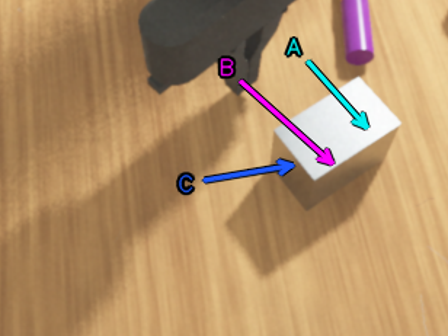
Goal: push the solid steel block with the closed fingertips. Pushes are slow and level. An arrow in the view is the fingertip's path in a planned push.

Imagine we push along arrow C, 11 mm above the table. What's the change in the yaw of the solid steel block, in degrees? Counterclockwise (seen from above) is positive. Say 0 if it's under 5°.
0
